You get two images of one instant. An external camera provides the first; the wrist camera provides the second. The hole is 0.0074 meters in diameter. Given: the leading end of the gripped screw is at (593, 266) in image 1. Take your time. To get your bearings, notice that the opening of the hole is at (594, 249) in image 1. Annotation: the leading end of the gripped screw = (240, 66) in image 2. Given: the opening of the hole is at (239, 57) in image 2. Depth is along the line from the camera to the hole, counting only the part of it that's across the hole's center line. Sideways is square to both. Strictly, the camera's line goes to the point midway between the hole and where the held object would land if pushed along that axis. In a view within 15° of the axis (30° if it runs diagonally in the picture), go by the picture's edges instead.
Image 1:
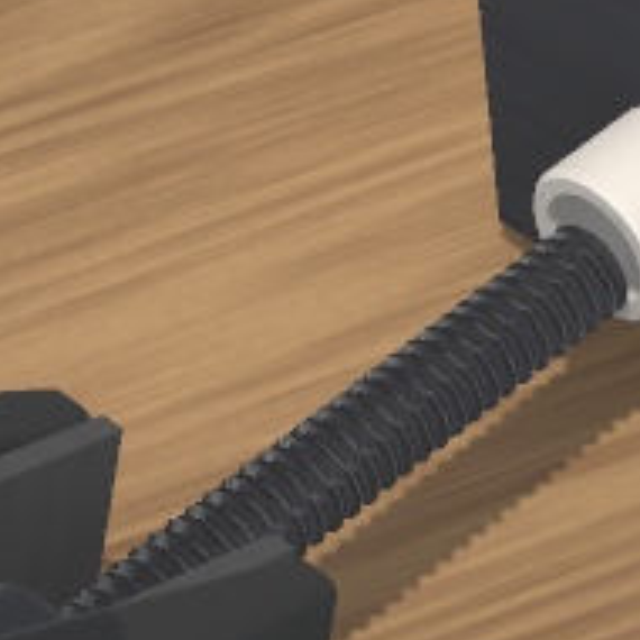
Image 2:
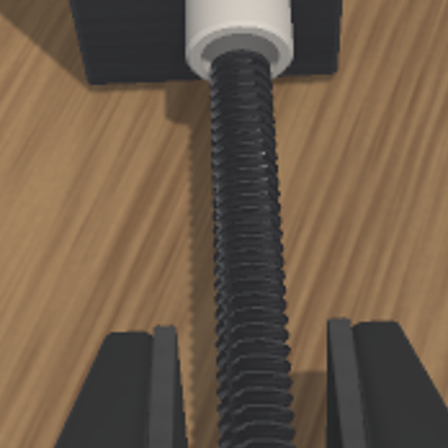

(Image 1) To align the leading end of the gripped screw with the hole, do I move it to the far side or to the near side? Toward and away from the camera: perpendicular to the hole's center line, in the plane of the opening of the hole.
near side
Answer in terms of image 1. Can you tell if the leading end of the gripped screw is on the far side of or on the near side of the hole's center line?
far side
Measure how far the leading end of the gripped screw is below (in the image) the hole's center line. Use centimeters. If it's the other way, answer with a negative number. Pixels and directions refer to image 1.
0.07
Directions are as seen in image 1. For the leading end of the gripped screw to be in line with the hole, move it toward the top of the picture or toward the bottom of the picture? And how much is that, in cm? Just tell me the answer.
0.07 cm up
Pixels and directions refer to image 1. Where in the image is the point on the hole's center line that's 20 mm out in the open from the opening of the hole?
(327, 452)
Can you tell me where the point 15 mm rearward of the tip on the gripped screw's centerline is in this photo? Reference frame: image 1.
(396, 416)
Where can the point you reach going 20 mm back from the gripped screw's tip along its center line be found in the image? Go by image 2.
(248, 258)
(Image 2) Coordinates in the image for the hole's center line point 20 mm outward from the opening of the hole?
(248, 250)
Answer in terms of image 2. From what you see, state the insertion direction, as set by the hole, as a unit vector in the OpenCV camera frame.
[-0.03, -0.78, 0.63]
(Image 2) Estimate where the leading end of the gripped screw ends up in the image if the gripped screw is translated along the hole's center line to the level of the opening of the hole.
(240, 65)
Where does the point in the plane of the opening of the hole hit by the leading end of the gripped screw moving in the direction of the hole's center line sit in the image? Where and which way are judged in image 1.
(595, 264)
